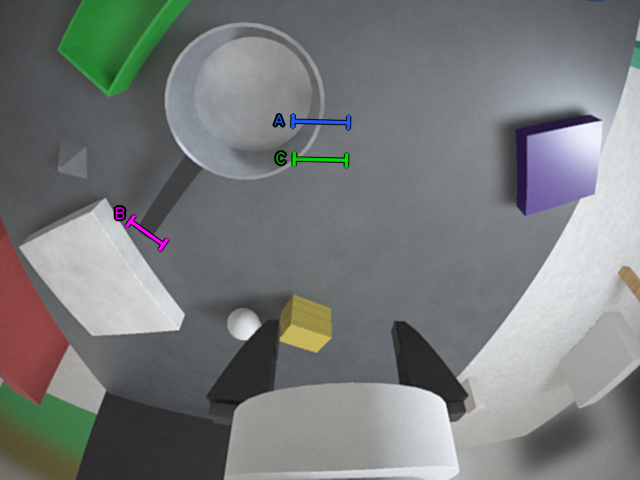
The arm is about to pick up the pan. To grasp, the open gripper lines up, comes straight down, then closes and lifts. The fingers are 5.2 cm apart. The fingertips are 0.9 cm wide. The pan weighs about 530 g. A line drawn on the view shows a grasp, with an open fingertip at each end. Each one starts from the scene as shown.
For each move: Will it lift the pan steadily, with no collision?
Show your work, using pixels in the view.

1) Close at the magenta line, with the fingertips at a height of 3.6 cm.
Open fingertips: [130, 221] and [163, 244]
Way in: clear.
The fingers overlap it by 0.9 cm from their tips.
They meet a corner or a slope.
That's too steep for friction to hold.
Answer: No.

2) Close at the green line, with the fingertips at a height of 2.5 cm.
Open fingertips: [294, 158] and [346, 160]
Way in: a finger hits the pan at [291, 163].
Answer: No.
